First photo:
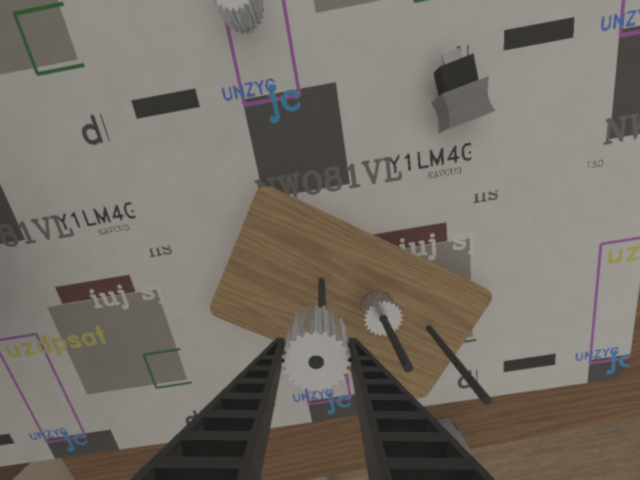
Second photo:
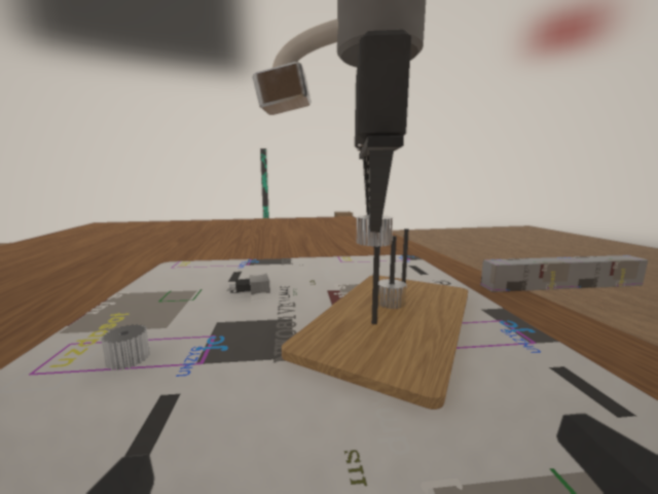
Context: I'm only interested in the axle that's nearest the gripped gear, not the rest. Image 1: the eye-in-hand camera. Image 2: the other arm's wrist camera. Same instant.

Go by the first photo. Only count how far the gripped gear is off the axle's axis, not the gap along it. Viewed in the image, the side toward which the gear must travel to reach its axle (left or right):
Right

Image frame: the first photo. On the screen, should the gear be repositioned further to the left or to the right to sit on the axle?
It should be repositioned further to the right.

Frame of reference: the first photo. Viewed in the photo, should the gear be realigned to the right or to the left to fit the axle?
Right

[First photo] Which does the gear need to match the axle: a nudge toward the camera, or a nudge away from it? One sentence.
It needs a nudge away from the camera.

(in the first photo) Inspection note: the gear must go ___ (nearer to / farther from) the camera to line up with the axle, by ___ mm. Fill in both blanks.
Farther from, 3.1 mm

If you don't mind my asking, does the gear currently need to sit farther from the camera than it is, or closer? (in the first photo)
farther
